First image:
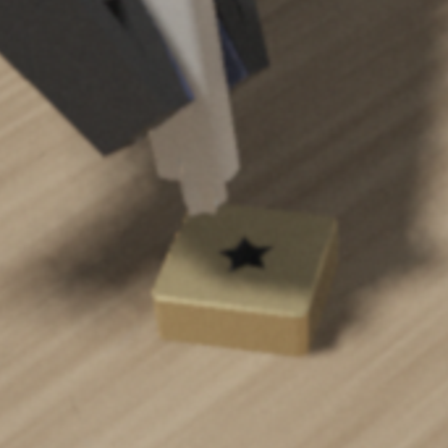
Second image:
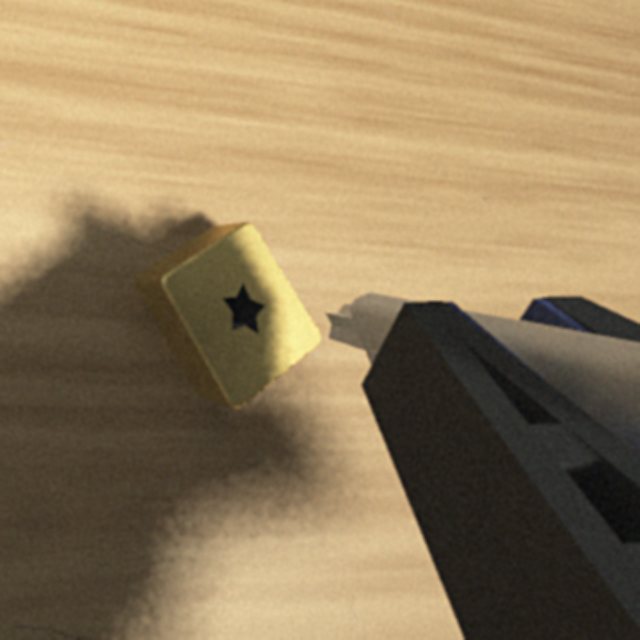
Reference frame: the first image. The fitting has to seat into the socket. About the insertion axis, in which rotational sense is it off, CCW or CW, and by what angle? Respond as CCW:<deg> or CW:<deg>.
CW:7.9
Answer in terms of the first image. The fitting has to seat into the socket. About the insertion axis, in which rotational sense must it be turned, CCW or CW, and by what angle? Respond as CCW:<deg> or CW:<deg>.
CCW:7.9
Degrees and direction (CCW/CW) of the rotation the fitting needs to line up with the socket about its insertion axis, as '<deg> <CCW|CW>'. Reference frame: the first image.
7.9 CCW
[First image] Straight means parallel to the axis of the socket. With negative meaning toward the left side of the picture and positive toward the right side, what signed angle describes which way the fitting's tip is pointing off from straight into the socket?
+3.9°
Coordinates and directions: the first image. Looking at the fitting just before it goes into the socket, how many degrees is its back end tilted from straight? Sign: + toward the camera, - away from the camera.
-7.9°
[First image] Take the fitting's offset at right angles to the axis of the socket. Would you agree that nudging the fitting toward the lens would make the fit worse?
Yes
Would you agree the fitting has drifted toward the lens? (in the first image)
Yes
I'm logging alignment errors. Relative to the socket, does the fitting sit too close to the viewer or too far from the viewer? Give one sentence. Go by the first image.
It sits too close to the viewer.
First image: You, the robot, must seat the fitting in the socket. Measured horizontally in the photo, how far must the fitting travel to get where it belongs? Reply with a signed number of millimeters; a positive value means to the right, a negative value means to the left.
+4.6 mm
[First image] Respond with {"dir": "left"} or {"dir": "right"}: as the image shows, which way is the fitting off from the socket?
{"dir": "left"}
